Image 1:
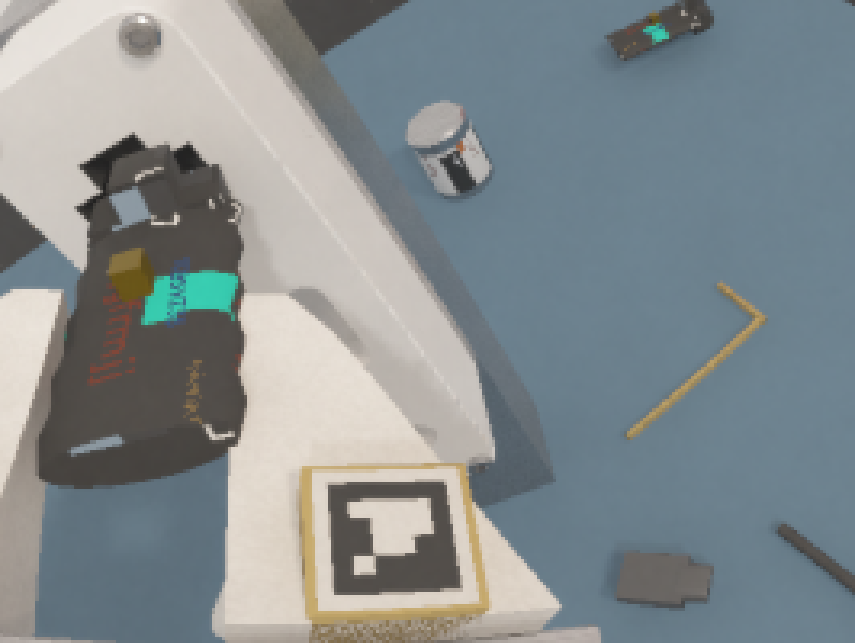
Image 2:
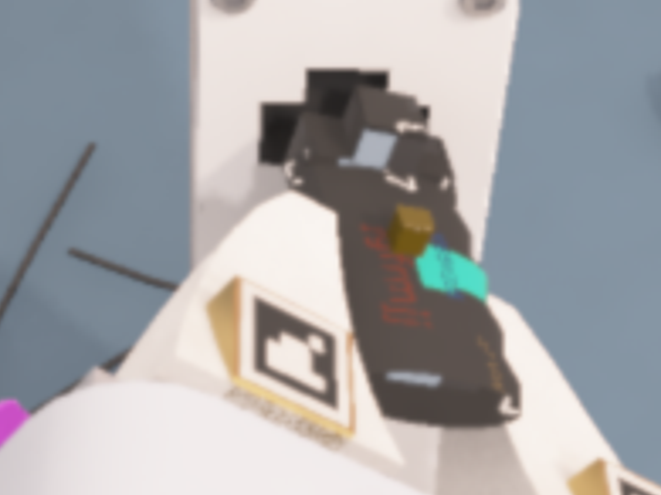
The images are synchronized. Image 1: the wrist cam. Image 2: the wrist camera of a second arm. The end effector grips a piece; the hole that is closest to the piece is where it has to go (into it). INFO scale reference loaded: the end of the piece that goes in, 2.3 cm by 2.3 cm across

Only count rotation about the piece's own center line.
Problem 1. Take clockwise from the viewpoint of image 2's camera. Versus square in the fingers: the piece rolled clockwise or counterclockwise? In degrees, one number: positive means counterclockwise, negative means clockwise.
19
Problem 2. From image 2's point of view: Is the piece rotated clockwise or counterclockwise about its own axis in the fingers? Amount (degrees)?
19° counterclockwise
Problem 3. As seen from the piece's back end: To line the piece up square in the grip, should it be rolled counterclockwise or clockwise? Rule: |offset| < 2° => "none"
Clockwise
